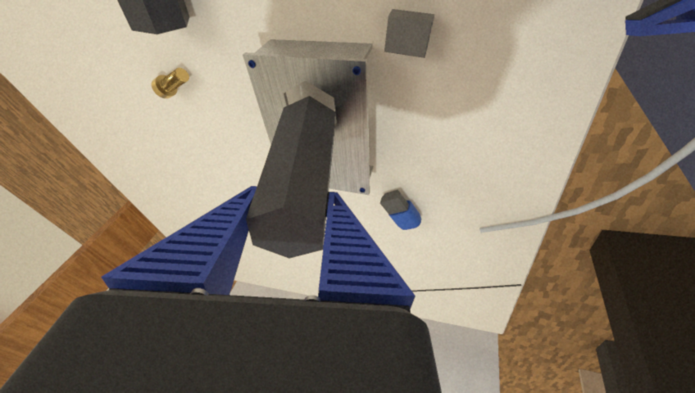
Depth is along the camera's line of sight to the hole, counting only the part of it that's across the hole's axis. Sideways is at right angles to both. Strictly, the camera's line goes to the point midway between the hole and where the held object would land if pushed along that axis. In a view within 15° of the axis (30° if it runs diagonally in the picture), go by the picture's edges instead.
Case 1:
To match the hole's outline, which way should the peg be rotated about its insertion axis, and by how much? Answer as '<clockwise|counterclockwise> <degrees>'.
counterclockwise 8

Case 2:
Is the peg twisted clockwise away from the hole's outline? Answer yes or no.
Yes

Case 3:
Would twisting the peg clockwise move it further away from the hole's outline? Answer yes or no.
Yes

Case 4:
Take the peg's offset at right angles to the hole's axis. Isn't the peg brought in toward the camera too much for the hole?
No

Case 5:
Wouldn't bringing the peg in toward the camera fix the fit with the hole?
Yes

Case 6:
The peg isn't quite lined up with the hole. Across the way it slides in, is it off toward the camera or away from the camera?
away

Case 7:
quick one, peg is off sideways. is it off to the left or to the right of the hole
to the right

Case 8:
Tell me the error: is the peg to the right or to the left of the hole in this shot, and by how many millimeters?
To the right, 4.5 millimeters

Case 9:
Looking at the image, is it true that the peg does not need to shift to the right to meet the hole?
Yes

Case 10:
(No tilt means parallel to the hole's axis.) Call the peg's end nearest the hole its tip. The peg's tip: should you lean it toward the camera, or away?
toward

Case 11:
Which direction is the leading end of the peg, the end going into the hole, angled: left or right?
left
